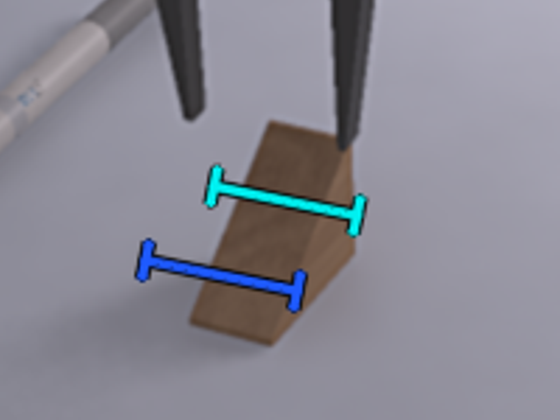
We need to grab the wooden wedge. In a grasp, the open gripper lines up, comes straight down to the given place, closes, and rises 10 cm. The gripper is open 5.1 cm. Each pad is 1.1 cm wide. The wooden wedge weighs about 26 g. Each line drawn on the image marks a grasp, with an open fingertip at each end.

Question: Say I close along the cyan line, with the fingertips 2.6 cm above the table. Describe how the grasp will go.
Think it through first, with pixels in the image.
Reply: Open fingertips: (213, 186) and (356, 215)
Way in: clear.
The fingers overlap it by 1.3 cm from their tips.
Width at the pads: 2.9 cm
Once gripped, the pads press on it head-on.
Weight: about 26 g
Center of mass: (285, 235), 0.5 cm horizontally from the middle of where it's gripped
The pads can hold that.
Answer: It's held firmly, and lifts cleanly.
